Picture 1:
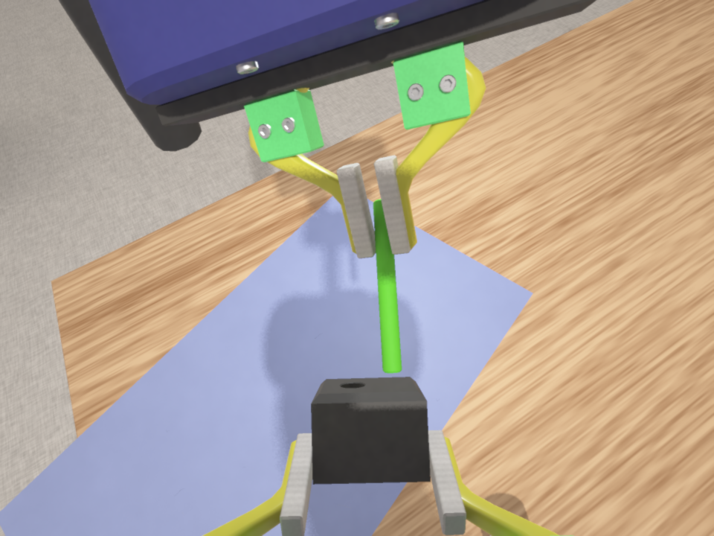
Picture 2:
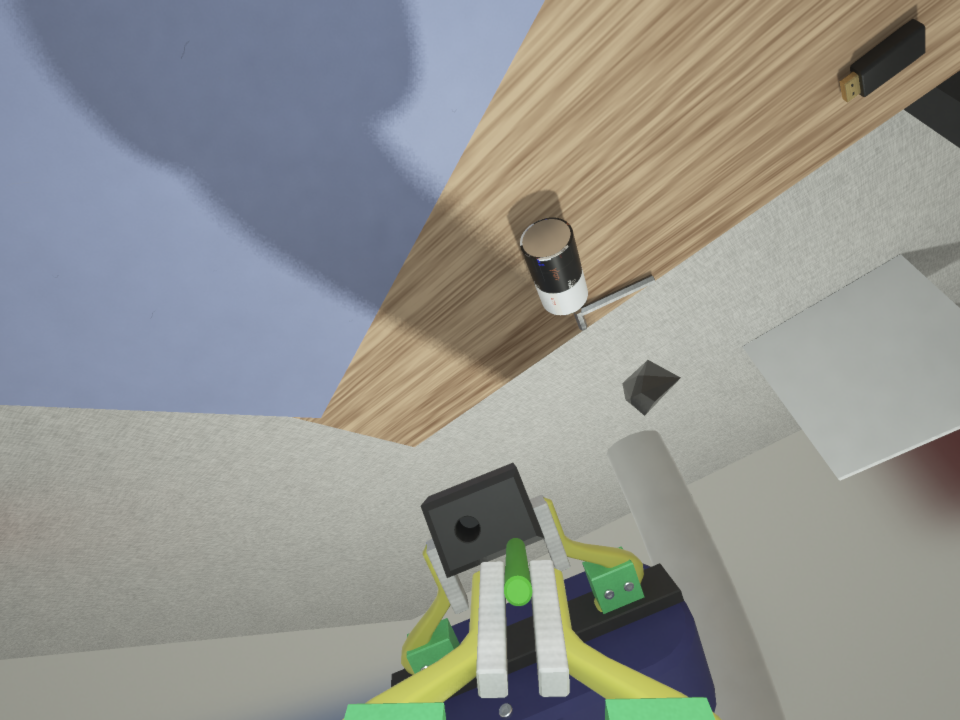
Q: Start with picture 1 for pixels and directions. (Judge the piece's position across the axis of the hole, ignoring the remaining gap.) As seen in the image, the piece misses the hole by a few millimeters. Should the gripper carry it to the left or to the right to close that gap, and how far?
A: To the left, 13 mm
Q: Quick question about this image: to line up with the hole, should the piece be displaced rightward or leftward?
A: It should be displaced leftward.
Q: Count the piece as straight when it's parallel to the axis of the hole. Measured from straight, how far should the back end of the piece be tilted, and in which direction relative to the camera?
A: 5°, toward the camera
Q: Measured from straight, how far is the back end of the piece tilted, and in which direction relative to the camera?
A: 5°, away from the camera
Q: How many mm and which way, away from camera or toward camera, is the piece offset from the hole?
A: 10 mm toward the camera.
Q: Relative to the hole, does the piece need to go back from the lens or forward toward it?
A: Back from the lens, 10 mm.
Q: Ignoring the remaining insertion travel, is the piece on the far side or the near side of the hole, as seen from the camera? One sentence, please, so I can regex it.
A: It is on the near side.
